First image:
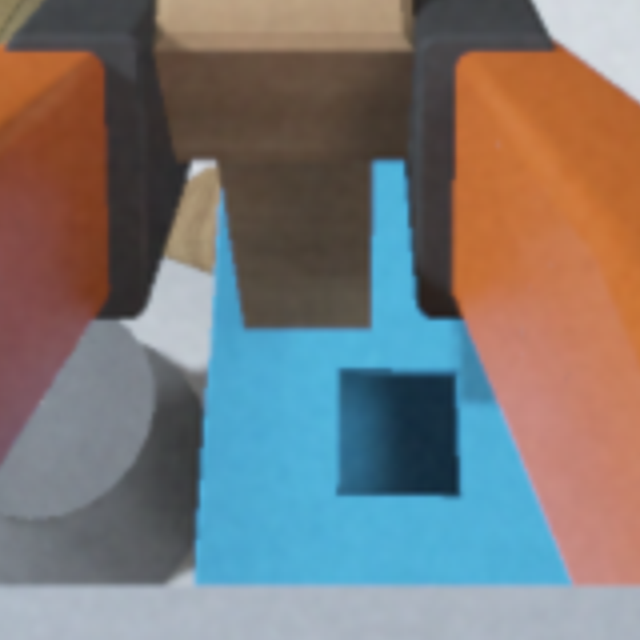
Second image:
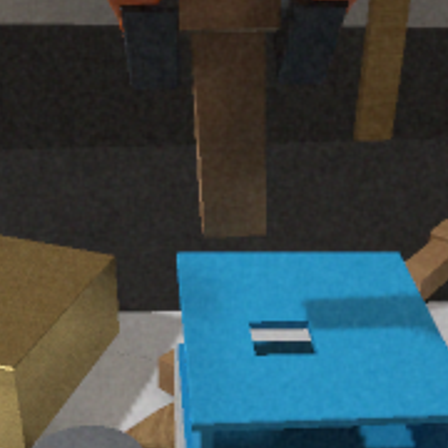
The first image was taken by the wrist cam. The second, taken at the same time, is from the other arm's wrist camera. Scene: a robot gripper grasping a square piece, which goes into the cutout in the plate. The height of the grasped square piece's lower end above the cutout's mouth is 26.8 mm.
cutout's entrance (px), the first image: [399, 431]
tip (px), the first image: [308, 267]
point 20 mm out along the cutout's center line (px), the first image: [412, 377]
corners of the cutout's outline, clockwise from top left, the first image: [338, 367], [457, 370], [463, 497], [336, 495]
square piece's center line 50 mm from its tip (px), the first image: [294, 45]
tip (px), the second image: [232, 223]
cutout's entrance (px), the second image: [282, 337]
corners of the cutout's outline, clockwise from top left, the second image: [248, 321], [308, 320], [318, 354], [255, 355]
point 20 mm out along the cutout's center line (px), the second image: [287, 267]
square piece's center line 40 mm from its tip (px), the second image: [226, 51]
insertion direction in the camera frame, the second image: [-0.07, 0.79, 0.61]
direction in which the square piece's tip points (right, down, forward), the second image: [-0.01, 0.79, 0.61]
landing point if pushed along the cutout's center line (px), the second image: [229, 317]
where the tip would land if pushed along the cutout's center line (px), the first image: [302, 349]

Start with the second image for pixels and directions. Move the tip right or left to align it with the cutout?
right

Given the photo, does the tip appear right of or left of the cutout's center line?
left

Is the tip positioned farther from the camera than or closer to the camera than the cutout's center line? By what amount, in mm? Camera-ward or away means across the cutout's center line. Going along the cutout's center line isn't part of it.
farther, 8 mm

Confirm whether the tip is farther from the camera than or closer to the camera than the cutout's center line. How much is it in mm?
farther, 8 mm

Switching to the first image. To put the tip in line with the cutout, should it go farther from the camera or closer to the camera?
closer

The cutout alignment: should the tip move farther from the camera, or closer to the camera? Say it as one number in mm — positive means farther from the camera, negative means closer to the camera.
-8
